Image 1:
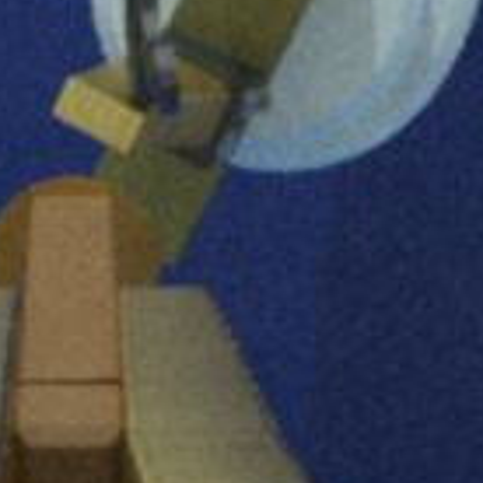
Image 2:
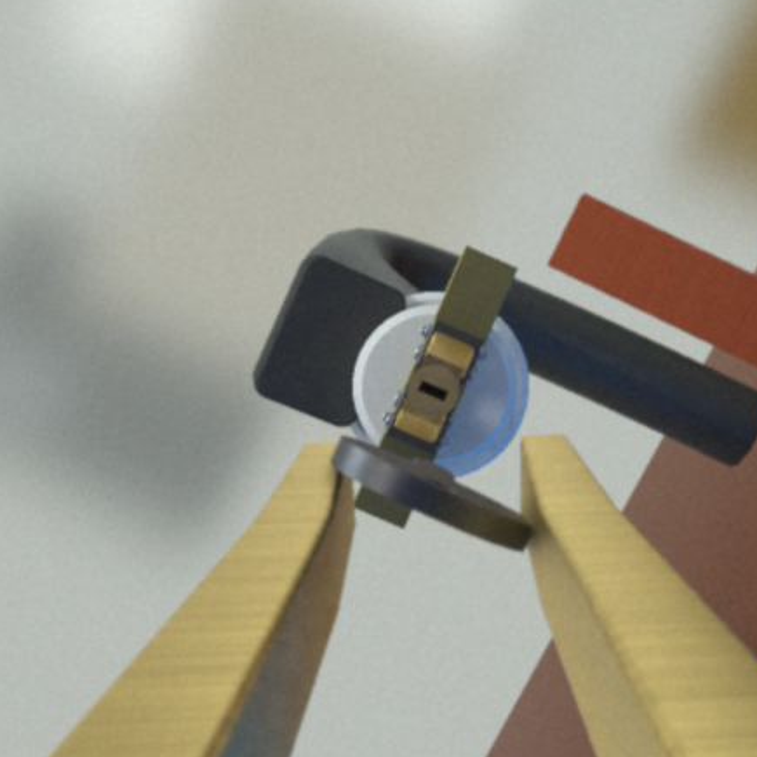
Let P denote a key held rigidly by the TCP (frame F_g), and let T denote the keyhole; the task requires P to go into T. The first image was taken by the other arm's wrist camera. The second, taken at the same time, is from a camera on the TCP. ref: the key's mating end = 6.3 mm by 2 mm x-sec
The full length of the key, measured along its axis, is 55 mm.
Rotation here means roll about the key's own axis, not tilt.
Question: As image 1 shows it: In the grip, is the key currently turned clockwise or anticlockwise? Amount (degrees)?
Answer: 27 degrees anticlockwise

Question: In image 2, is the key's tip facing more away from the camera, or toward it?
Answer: away

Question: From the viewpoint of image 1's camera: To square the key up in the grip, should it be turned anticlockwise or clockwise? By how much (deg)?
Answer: 27 degrees clockwise

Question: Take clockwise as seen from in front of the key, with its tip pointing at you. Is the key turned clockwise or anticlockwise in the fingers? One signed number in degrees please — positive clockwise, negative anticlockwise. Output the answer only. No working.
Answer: -27

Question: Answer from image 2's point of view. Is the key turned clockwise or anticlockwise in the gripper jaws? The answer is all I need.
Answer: clockwise
